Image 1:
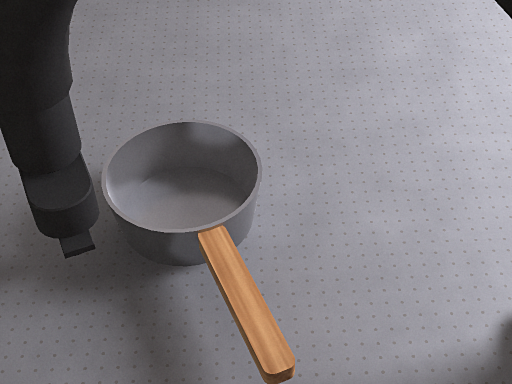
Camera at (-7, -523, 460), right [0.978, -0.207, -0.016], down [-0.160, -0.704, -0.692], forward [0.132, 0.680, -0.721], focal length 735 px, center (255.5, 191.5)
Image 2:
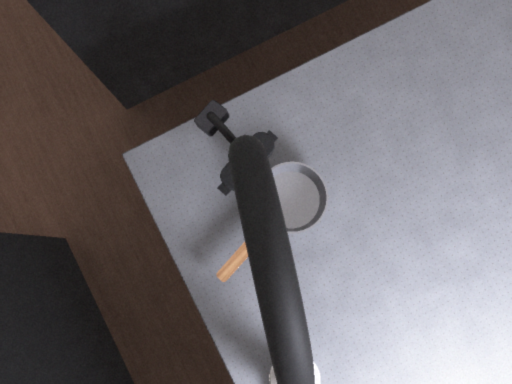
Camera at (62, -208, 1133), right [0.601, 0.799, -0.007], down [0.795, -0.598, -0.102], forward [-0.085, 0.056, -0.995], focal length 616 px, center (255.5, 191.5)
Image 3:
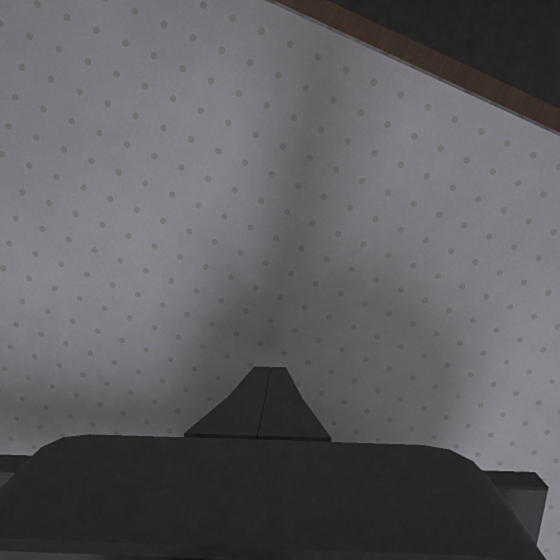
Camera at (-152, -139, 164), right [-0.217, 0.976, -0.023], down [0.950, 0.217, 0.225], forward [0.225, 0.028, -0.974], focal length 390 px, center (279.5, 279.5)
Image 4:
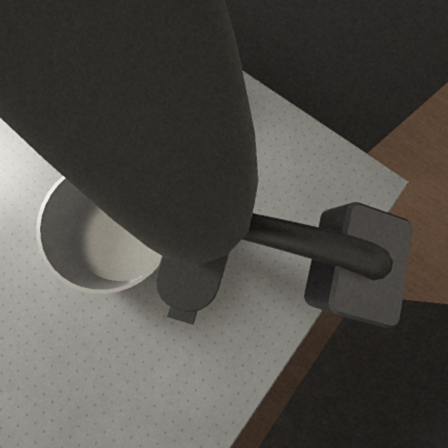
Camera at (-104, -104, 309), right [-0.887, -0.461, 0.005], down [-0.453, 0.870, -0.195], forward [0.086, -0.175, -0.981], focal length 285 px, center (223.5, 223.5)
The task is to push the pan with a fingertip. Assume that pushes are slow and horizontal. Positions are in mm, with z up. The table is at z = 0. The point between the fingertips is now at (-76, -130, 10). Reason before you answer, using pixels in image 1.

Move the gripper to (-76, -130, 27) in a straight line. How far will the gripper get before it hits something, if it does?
Path of the gripper's tip: (76, 249) to (72, 235)
Height above the table: 10 mm to 27 mm
Nothing is in the way.
Answer: All the way
